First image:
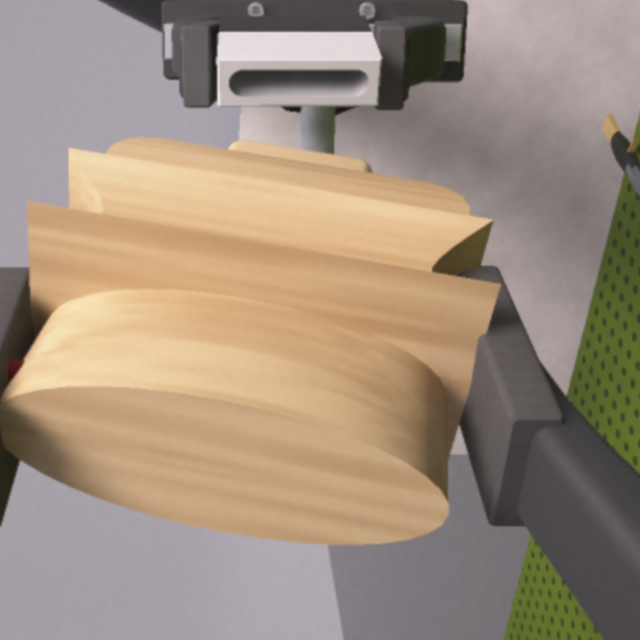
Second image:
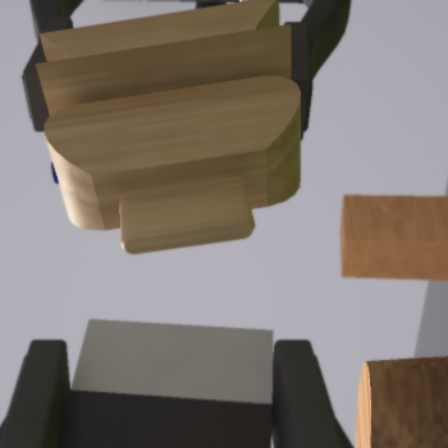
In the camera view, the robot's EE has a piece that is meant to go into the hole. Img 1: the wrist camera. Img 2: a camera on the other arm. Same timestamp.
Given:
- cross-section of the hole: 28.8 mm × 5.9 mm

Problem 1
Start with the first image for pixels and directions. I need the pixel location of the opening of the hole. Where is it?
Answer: (298, 83)
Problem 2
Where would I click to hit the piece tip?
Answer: (300, 159)
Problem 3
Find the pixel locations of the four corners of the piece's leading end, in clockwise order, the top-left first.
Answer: (235, 138), (369, 160), (365, 179), (234, 157)
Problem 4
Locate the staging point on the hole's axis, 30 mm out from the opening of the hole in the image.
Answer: (307, 145)
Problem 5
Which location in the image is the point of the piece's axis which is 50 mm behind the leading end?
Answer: (257, 312)
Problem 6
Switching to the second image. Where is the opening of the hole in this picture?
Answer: (180, 342)
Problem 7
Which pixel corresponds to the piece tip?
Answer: (188, 238)
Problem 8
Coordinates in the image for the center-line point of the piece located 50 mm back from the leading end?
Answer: (171, 109)
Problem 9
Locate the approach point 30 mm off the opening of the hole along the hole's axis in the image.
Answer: (195, 238)
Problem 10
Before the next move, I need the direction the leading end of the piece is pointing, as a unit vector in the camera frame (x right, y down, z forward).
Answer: [0.07, 0.72, -0.69]
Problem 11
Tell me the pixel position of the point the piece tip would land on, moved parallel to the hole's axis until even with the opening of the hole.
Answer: (176, 317)
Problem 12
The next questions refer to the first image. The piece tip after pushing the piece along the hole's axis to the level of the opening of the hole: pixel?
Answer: (295, 113)
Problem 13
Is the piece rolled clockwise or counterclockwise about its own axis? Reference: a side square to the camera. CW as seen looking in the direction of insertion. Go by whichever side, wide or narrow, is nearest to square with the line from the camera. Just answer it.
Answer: counterclockwise
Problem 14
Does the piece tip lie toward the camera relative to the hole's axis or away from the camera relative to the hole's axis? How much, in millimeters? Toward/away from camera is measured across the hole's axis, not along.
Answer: away, 6.4 mm
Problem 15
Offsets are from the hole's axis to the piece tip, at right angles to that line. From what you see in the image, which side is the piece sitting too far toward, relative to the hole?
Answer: The left
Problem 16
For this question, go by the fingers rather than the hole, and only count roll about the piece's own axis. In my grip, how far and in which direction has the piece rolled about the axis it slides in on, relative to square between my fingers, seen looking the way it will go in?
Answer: 6° clockwise
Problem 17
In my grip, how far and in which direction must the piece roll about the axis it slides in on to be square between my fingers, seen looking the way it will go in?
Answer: 6° counterclockwise
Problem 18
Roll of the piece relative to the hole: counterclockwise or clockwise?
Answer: clockwise
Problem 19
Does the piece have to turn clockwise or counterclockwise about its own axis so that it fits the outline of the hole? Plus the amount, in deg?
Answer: counterclockwise, 6°
